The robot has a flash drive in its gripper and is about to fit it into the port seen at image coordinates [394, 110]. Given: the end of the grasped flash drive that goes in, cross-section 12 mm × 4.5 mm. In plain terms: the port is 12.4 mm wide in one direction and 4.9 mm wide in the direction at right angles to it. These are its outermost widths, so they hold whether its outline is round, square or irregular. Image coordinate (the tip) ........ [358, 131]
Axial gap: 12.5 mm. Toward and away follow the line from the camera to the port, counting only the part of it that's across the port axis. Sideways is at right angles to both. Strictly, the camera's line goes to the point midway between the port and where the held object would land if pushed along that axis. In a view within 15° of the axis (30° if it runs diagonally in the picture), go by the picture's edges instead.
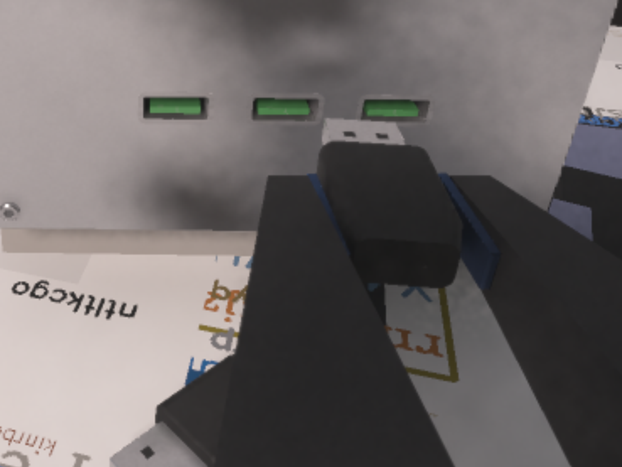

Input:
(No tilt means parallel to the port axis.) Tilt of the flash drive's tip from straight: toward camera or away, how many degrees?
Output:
Away, 5.7°

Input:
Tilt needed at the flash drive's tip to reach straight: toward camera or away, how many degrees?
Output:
Toward, 5.7°

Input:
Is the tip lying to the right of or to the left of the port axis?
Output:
left

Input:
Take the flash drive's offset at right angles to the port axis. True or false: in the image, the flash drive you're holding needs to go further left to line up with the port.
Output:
False

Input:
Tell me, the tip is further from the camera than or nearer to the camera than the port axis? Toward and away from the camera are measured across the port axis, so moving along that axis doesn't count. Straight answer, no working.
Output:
nearer

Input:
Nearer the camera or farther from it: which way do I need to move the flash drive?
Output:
Farther from it.

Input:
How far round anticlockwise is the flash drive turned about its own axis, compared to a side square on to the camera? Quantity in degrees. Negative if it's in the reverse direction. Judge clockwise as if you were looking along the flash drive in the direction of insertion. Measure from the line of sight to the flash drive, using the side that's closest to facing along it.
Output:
-24.4

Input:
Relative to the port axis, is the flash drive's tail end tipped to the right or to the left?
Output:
left

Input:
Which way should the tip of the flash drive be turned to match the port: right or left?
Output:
Left

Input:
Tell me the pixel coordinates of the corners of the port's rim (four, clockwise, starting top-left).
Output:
[364, 99], [430, 100], [425, 122], [360, 121]

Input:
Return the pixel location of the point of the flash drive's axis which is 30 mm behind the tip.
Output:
[394, 233]

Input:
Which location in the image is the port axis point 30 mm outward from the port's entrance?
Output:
[454, 206]

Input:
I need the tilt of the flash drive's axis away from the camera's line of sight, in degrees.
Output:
29.4 degrees

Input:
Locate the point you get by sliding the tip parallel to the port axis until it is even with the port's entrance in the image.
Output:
[340, 96]

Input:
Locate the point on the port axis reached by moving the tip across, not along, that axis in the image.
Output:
[416, 146]

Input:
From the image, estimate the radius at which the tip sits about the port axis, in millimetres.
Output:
11.1 mm

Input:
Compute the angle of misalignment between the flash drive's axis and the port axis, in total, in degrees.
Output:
6.6 degrees
